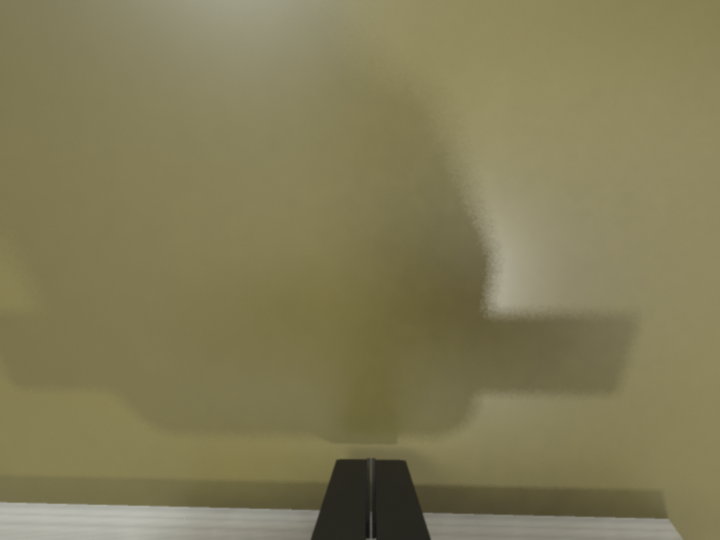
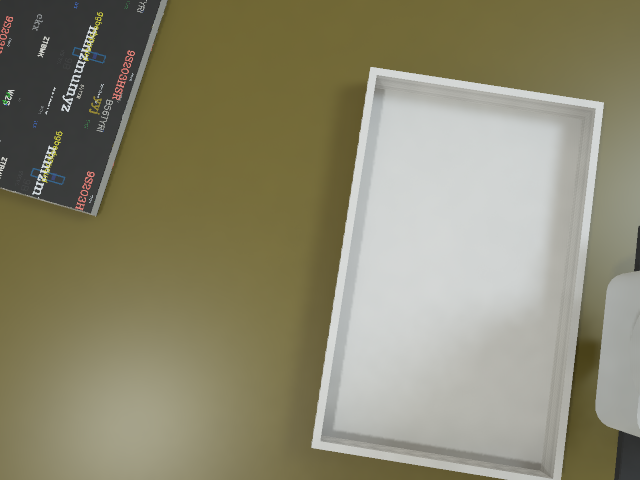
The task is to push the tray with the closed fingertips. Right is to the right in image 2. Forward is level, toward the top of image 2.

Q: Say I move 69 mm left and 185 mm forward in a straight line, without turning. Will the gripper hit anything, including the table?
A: Yes.
